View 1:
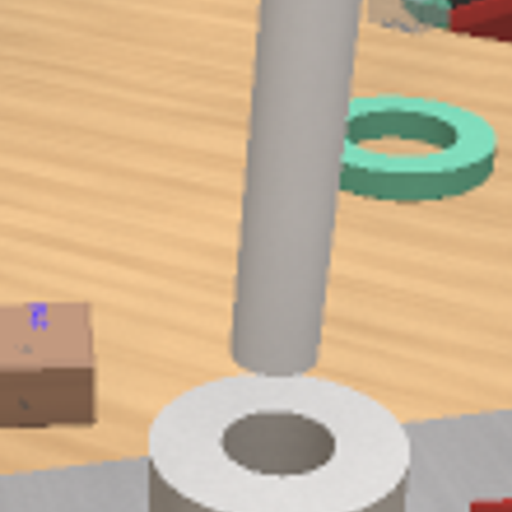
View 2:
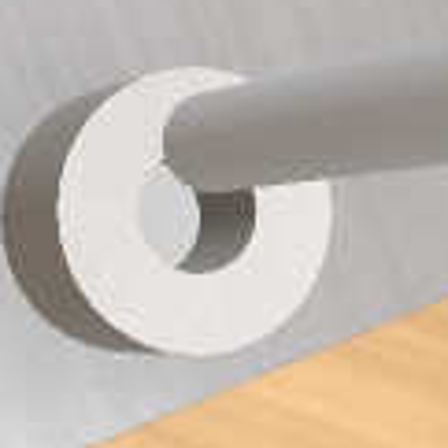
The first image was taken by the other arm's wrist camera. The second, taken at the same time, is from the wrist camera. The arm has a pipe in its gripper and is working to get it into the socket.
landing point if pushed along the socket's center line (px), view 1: [271, 410]
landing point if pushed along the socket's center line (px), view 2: [185, 147]
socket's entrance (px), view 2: [197, 210]
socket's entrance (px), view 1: [278, 442]
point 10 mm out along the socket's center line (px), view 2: [236, 206]
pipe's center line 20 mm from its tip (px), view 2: [307, 125]
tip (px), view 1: [273, 353]
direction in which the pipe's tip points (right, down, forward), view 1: [-0.04, 0.84, 0.54]
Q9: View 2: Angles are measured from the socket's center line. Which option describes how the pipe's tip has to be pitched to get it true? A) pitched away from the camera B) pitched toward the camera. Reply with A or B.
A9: A
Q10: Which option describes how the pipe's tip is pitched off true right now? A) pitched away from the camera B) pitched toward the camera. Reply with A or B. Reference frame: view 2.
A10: B
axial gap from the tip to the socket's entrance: 0.7 cm
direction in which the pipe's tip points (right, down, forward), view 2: [-0.42, 0.05, 0.90]
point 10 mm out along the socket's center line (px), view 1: [283, 352]
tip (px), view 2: [210, 142]
